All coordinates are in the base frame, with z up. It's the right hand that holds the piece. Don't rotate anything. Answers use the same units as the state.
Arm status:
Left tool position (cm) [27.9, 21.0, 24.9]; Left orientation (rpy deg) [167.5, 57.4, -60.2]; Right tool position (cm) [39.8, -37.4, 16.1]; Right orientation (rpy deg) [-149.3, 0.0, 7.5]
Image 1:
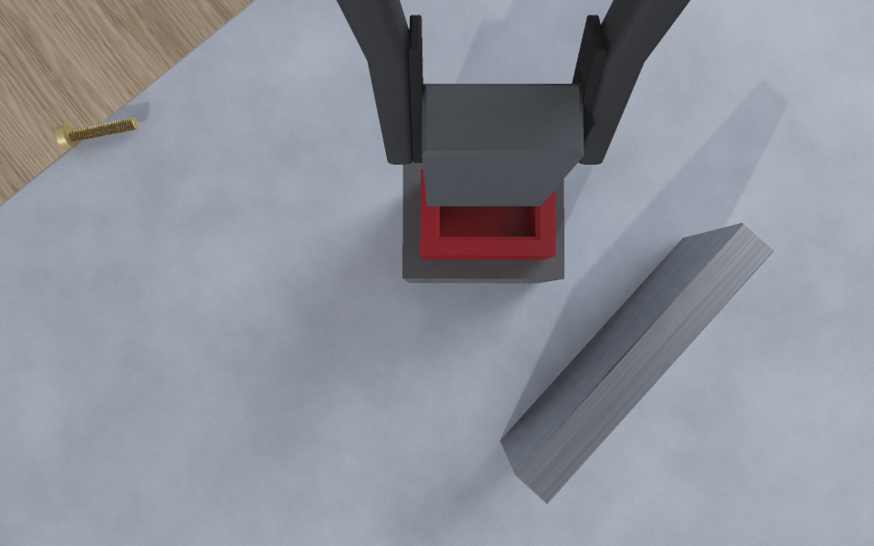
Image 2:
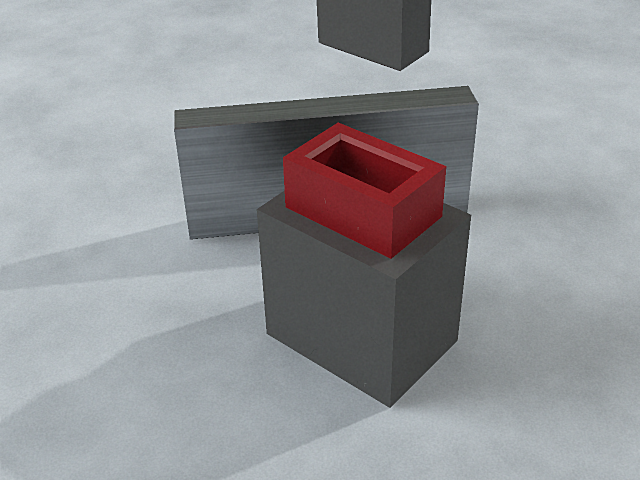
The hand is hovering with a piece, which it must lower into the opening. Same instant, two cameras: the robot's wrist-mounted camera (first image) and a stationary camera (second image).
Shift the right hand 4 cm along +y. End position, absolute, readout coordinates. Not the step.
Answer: [39.8, -33.4, 16.1]
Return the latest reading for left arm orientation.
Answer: [167.5, 57.4, -60.2]
